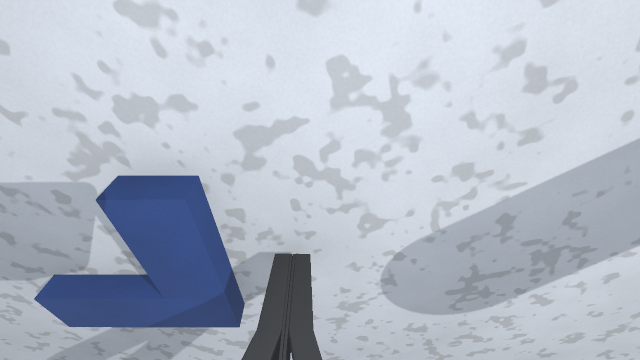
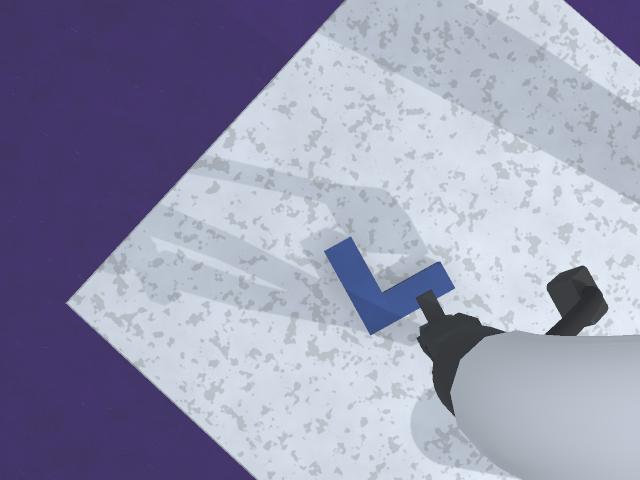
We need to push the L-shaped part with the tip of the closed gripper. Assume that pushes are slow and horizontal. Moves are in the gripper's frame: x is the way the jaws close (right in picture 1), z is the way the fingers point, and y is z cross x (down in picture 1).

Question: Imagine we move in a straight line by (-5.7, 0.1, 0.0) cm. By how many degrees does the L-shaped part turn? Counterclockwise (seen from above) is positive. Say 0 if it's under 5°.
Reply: 8
